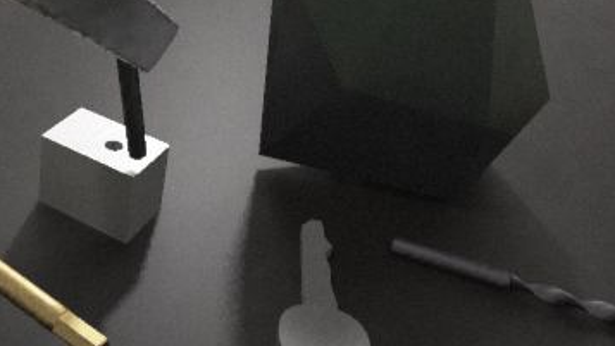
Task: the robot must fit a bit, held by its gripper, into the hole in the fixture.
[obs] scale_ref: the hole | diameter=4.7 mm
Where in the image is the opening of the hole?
x=113, y=145
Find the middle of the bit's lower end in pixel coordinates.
x=137, y=155
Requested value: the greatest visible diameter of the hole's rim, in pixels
20 px
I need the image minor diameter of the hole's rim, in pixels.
11 px
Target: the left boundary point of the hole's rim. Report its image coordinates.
x=104, y=144
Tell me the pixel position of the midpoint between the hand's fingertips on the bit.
x=145, y=38
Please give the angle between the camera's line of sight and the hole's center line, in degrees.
56.0°
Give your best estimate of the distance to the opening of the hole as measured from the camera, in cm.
20.0 cm
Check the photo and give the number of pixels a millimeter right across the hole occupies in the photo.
4.2
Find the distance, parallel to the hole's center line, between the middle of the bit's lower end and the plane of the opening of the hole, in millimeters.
2.6 mm
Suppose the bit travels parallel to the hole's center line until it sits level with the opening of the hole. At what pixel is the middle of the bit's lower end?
x=136, y=164
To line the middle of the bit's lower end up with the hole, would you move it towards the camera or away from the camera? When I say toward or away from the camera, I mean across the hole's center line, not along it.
Away
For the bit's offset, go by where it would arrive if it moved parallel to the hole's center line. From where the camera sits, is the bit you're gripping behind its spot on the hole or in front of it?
In front
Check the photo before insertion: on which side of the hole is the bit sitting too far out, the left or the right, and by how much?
The right, 5.8 mm
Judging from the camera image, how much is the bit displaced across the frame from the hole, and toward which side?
5.8 mm toward the right
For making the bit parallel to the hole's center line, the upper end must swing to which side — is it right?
Yes
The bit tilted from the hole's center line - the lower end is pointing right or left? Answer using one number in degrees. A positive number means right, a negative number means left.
10.9
